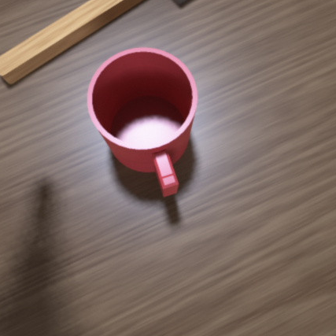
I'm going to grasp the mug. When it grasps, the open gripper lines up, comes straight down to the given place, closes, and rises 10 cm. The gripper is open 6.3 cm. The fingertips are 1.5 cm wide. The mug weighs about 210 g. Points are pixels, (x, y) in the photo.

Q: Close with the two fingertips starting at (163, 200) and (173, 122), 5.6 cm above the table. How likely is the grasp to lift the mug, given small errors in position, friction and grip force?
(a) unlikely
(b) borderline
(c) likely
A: c
